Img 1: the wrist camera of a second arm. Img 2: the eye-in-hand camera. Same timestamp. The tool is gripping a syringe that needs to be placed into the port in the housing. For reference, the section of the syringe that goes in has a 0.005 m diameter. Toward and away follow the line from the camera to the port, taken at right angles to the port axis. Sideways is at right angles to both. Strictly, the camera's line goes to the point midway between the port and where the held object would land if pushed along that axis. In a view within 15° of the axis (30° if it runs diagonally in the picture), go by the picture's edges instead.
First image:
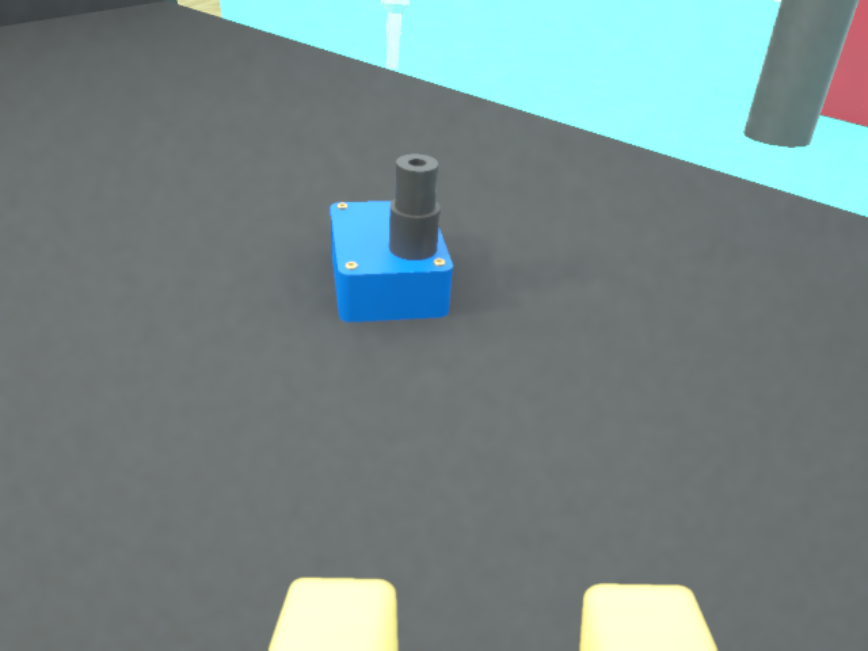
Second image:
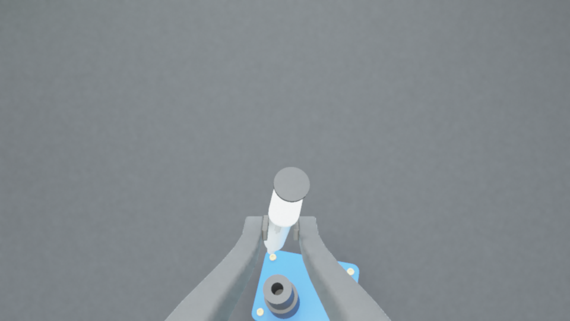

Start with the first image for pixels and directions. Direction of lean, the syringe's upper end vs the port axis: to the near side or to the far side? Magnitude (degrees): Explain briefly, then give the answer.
Tip at (392, 68)
20 mm back along its center line: (395, 7)
If it were straight, that would be at (393, 8)
The difference has a component of 2.8 px to the far side
At about 0.67 px/mm, that's 2.8 / 0.67 = 4.2 mm
Its upper end leans asin(4.2 / 20) = 12° that way, so its tip points to the near side
=> 12° to the far side

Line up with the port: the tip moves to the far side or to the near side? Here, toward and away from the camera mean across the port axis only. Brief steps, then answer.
The first image: tip at (392, 68), port at (417, 162)
The second image: tip at (271, 250), port at (277, 288)
Let g be the gap along the axis, d the offset away from the first image's camera, and s the offset to the right in the first image
s ≈ -10.7 mm
In the first image it looks 32.5 mm out along the axis: 0.92 g + 0.4 d + 0.01 s = 32.5
In the second image it looks 18.0 mm out along the axis: 0.24 g - 0.73 d - 0.64 s = 18.0
Solving: g = 36.8 mm, d = -3.2 mm
=> far side

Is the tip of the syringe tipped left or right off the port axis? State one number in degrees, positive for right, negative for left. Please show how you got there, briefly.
Tip at (392, 68)
20 mm back along its center line: (395, 7)
If it were straight, that would be at (393, 8)
The difference has a component of 1.1 px right
At about 2.91 px/mm, that's 1.1 / 2.91 = 0.4 mm
Its upper end leans asin(0.4 / 20) = 1° that way, so its tip points left
=> -1

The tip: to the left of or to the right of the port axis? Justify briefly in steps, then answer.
Tip at (392, 68), port at (417, 162)
Gap along the axis ≈ 36.8 mm
Pushed straight in, it lands at (389, 164)
Its miss has a component of 27.3 px left
Scale that way ≈ 2.56 px/mm
Offset = 27.3 / 2.56 = 10.7 mm
=> left
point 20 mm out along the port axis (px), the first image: (419, 112)
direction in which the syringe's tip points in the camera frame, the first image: [-0.07, 0.91, 0.41]
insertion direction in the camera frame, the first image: [-0.06, 0.80, 0.59]
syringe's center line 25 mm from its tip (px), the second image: (274, 238)
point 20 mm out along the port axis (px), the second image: (272, 280)
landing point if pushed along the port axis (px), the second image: (279, 269)

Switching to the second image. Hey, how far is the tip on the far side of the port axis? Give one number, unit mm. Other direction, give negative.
9.6

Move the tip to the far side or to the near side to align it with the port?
near side
